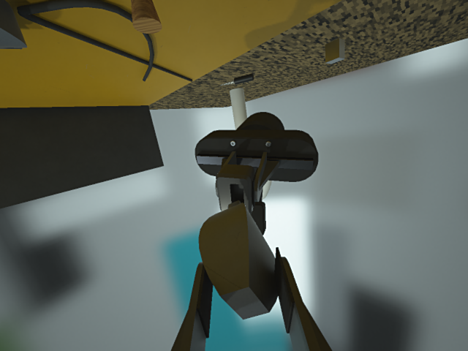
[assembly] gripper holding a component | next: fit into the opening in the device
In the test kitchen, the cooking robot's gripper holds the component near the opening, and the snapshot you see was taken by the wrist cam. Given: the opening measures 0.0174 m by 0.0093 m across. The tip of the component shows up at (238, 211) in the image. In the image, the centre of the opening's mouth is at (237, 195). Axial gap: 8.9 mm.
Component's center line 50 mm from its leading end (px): (244, 292)
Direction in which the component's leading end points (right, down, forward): [-0.02, -0.47, 0.88]
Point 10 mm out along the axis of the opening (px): (233, 204)
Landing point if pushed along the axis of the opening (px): (242, 202)
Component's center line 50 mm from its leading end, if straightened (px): (209, 290)

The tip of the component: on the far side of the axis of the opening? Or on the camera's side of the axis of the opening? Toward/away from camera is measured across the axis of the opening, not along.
Far side

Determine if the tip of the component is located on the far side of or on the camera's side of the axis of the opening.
Far side

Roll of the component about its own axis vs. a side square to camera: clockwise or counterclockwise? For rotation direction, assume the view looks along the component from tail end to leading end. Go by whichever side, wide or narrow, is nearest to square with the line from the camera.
Counterclockwise

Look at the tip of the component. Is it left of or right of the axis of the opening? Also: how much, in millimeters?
Right, 5 mm

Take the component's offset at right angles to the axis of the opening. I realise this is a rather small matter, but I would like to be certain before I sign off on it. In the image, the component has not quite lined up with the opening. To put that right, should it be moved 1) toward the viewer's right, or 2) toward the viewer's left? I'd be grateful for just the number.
2

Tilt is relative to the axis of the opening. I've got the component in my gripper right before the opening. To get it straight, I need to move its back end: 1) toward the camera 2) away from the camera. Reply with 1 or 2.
2

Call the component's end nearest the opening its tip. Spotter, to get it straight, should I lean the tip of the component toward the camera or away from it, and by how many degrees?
Toward the camera, 6.6°

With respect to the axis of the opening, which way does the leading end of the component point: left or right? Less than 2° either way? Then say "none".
Left

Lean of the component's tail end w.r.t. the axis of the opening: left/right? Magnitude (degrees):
Right, 15.3°

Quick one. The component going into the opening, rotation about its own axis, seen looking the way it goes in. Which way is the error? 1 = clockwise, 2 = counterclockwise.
2

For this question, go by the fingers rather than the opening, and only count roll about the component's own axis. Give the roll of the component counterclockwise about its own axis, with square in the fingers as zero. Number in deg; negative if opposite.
+22.6
